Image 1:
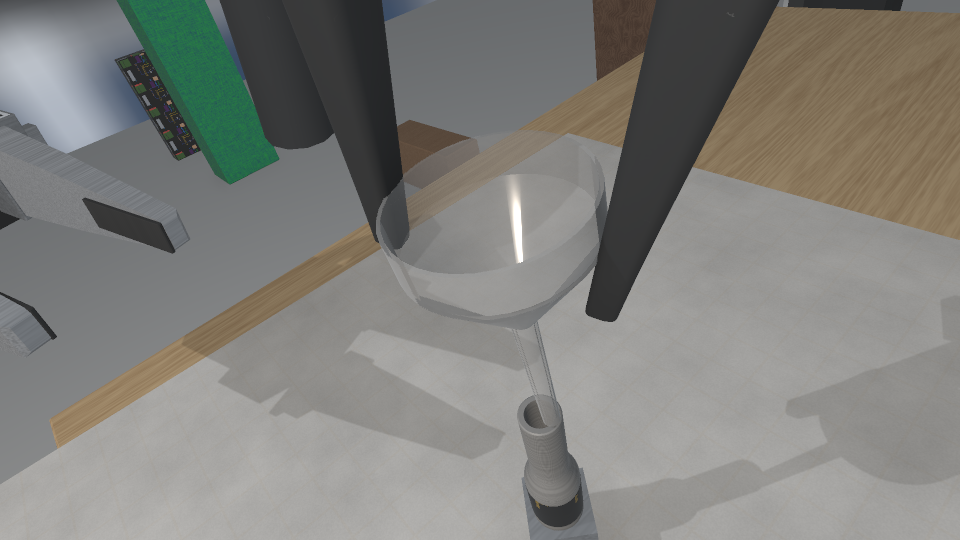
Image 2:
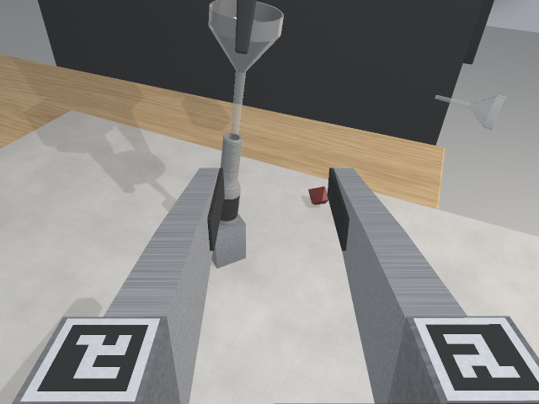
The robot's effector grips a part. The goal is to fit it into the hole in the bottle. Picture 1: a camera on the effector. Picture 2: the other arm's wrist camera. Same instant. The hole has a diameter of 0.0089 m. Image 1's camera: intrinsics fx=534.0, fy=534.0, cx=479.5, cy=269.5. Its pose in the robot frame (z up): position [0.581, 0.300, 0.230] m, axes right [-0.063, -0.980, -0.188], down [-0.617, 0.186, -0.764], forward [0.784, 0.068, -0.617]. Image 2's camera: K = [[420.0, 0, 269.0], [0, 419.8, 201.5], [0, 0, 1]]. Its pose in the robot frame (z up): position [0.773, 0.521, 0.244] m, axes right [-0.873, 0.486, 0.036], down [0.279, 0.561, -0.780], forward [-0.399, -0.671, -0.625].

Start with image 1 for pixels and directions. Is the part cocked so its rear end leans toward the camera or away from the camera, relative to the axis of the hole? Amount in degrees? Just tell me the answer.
2.2 degrees away
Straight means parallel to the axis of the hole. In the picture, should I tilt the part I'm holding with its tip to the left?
Yes
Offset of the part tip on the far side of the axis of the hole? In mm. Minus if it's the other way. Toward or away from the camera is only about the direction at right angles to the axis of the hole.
-3
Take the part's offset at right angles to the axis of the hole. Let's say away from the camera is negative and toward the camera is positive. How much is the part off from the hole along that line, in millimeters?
+3 mm
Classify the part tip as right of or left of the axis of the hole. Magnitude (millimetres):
3 mm right
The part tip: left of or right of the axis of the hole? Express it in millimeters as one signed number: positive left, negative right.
-3
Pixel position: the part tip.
[551, 418]
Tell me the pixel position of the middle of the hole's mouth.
[539, 413]
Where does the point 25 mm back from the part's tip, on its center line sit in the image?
[536, 365]
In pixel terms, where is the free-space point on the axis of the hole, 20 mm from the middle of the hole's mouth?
[531, 374]
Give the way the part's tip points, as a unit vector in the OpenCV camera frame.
[0.24, 0.70, 0.67]
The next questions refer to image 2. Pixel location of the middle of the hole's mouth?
[232, 136]
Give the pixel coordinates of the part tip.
[234, 132]
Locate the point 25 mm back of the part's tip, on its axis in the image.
[238, 97]
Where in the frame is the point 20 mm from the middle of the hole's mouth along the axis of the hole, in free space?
[235, 108]
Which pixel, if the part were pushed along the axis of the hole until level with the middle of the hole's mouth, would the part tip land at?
[234, 134]
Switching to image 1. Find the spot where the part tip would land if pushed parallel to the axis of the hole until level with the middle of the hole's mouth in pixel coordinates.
[552, 420]
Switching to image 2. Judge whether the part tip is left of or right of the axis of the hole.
right
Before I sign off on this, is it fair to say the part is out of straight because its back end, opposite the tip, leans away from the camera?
No
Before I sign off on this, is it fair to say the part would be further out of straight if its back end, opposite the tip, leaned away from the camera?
No
